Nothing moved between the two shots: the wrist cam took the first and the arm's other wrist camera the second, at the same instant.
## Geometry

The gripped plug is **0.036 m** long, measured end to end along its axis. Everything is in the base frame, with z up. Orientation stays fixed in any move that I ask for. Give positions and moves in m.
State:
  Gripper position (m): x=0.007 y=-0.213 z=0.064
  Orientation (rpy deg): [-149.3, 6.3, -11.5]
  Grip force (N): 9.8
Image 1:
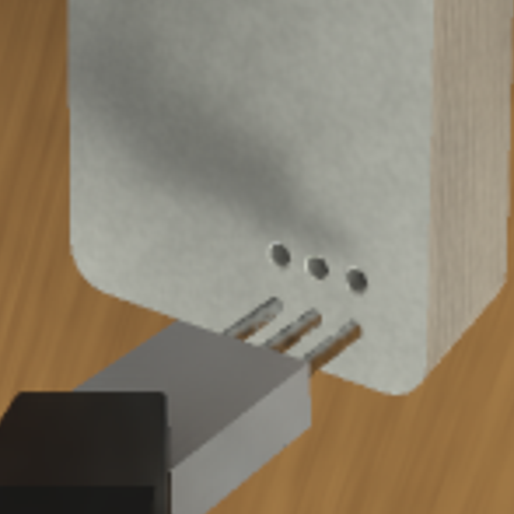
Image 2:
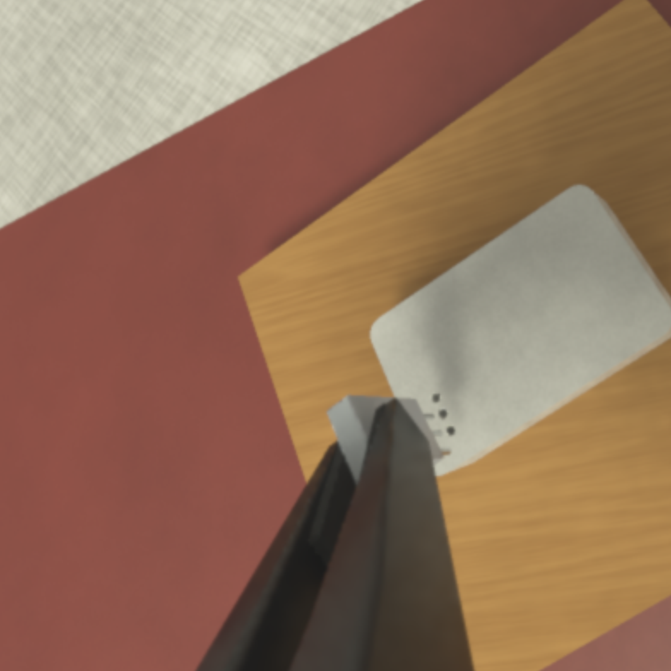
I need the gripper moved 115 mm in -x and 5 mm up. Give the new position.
x=-0.108 y=-0.213 z=0.069
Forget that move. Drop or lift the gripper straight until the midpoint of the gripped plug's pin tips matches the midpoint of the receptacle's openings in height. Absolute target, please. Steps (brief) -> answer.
Now at x=0.007 y=-0.213 z=0.064
Move by x=0.000 y=0.000 z=-0.007
x: 0.007 + 0.000 = 0.007
y: -0.213 + 0.000 = -0.213
z: 0.064 - 0.007 = 0.057
So: x=0.007 y=-0.213 z=0.057
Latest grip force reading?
9.8 N
